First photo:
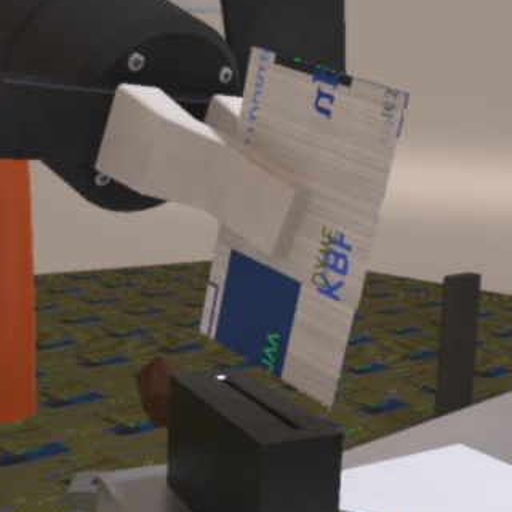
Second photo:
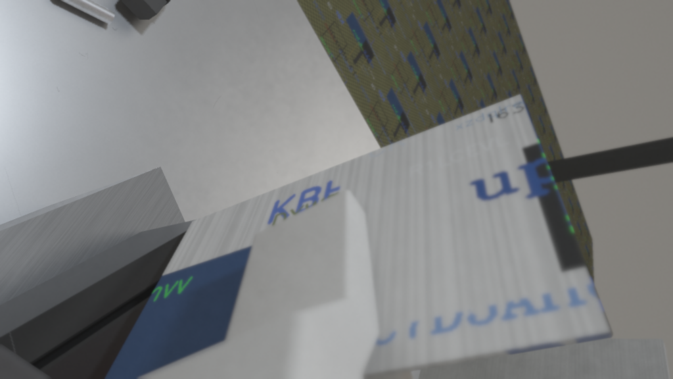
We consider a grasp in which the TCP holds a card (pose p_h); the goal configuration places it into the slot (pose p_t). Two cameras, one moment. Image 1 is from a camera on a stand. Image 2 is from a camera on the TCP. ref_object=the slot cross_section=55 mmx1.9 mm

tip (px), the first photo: (262, 368)
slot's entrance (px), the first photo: (256, 400)
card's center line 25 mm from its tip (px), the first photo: (279, 287)
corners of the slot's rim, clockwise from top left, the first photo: (219, 377), (224, 376), (301, 427), (294, 428)
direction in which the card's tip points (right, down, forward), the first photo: [-0.23, 0.93, 0.30]
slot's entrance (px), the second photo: (122, 311)
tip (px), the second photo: (148, 303)
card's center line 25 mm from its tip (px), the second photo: (235, 276)
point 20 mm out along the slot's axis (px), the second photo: (173, 308)
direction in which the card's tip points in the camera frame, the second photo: [-0.86, 0.31, 0.41]
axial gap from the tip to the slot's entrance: 10 mm
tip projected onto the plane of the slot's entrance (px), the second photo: (124, 304)
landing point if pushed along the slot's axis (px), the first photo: (261, 400)
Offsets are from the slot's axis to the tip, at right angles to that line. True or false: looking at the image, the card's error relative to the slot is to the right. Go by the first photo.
True
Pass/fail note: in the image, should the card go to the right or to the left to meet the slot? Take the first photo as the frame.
To the left
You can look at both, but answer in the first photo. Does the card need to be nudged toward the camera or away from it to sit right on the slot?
Away from it
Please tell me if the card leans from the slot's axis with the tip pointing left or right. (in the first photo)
left
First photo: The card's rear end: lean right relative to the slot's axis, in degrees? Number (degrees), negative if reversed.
9
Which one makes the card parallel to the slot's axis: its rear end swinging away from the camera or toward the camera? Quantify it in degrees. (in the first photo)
away, 10°
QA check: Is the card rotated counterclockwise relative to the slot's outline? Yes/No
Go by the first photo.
Yes
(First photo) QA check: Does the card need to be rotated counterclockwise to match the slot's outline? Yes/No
No
